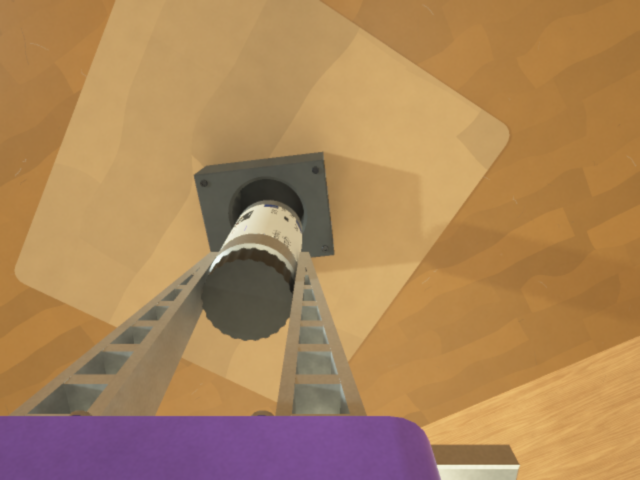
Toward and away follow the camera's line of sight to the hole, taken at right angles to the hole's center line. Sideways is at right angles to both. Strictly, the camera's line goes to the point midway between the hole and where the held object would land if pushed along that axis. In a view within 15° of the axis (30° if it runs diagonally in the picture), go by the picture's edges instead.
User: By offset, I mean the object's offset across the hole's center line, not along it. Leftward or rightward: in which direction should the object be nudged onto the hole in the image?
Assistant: Leftward
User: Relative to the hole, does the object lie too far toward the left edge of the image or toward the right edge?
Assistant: It lies too far toward the right edge.
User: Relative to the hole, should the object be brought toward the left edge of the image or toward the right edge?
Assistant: It should be brought toward the left edge.
